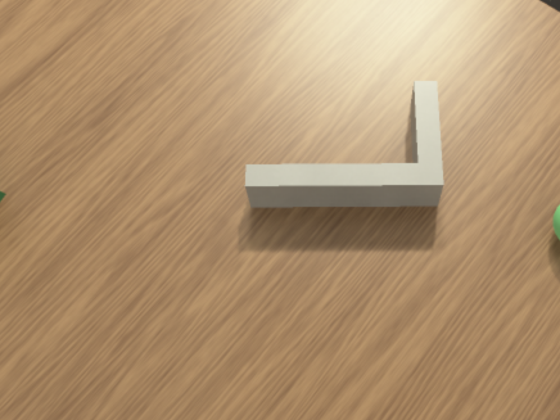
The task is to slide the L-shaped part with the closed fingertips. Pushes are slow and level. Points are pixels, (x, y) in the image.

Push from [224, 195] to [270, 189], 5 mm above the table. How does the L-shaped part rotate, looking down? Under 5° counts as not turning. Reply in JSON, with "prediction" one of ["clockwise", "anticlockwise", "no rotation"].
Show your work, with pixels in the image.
In the image, it goes mostly right.
The center of mass is at [371, 168]. Projected to the push's height, it's at [371, 175].
The push's line passes through the center of mass.
Pushing right, through the center of mass, slides it with almost no turn.
Answer: {"prediction": "no rotation"}
